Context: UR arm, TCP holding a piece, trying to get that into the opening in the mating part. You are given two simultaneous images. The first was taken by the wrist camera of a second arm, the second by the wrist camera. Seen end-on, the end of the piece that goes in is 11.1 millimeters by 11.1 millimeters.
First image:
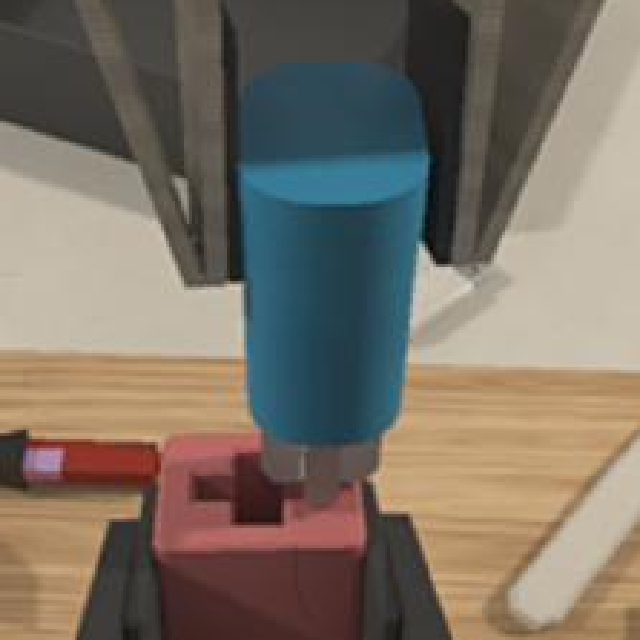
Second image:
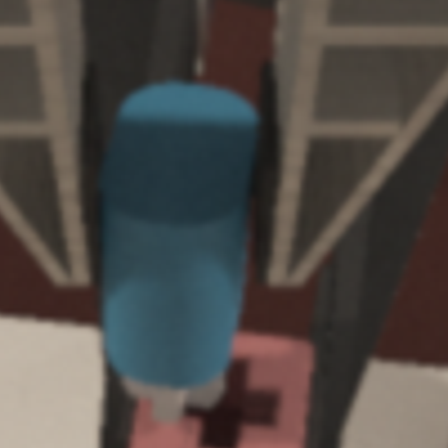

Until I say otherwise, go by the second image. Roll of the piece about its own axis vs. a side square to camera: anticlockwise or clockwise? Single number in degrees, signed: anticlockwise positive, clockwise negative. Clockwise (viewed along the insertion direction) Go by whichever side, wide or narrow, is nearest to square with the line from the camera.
-8.1
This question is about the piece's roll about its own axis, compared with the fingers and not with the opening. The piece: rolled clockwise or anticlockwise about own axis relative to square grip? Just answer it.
clockwise
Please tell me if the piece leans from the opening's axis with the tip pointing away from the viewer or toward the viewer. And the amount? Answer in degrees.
toward, 11.0°
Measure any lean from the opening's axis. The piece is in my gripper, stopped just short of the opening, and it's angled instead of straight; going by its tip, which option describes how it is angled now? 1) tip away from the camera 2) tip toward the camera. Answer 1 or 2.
2
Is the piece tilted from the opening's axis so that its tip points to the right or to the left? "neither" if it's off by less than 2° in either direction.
neither
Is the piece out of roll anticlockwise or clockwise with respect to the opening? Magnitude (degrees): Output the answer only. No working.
clockwise, 1.5°
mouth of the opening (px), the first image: (258, 484)
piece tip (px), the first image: (319, 472)
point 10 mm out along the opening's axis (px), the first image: (256, 394)
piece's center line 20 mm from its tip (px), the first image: (324, 305)
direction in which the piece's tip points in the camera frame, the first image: [0.01, 0.68, 0.74]
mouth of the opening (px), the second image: (223, 401)
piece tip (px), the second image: (173, 393)
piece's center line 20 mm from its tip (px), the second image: (176, 273)
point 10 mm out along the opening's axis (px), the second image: (225, 359)
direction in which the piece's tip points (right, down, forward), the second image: [-0.02, 0.65, 0.76]
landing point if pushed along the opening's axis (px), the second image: (173, 397)
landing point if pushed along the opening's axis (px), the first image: (319, 481)
